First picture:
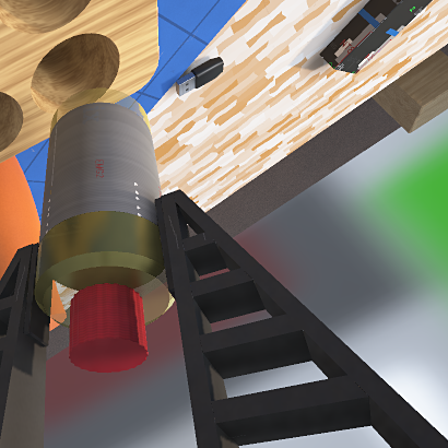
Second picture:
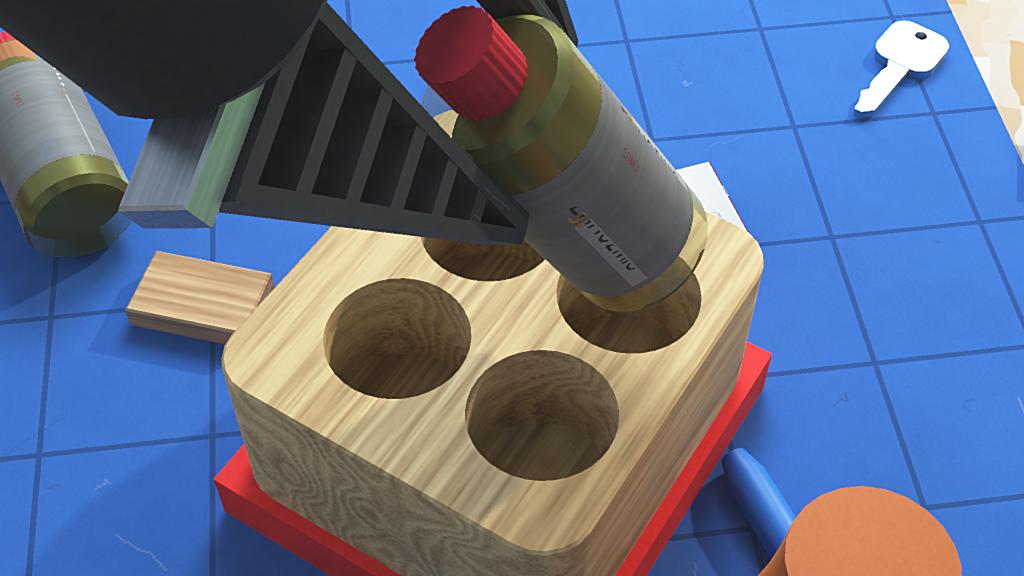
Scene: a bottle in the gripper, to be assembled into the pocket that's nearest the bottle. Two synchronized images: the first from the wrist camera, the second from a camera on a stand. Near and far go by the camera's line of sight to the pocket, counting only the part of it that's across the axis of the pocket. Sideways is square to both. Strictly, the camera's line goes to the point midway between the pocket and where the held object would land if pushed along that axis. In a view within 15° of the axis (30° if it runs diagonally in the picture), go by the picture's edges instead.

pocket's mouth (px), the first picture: (76, 77)
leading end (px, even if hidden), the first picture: (100, 129)
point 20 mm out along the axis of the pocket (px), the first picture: (104, 120)
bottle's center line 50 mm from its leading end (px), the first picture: (104, 253)
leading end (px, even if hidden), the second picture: (642, 248)
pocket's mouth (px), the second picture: (628, 294)
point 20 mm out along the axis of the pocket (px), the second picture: (634, 236)
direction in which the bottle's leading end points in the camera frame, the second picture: [0.49, 0.43, 0.76]
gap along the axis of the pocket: 0.020 m
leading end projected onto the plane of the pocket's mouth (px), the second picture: (635, 306)
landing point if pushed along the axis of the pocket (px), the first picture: (72, 86)

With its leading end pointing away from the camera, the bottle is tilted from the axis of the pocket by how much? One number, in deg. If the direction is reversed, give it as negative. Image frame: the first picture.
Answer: 25

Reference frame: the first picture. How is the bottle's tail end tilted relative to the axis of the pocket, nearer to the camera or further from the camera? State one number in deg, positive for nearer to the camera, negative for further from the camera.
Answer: 25

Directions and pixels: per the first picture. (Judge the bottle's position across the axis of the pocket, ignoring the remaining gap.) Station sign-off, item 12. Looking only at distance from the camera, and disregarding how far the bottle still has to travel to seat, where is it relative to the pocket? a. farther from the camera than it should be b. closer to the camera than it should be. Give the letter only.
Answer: a

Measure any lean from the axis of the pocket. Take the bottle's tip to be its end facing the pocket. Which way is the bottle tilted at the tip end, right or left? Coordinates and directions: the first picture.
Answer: Right

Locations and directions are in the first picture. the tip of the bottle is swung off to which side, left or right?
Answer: right

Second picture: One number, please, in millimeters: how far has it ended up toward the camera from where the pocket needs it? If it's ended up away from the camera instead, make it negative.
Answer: +3 mm

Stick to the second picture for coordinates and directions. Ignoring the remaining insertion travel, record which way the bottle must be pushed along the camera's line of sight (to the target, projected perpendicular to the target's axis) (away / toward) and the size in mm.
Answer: Away, 3 mm
